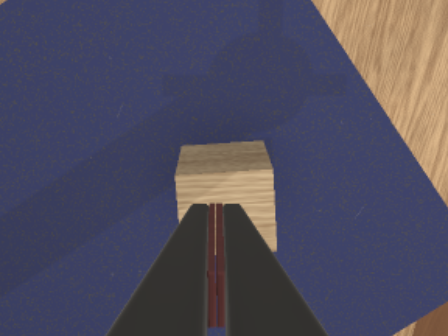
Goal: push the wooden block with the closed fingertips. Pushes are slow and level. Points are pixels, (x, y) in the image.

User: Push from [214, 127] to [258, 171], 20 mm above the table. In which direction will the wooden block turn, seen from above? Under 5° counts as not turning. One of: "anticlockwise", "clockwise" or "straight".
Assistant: clockwise
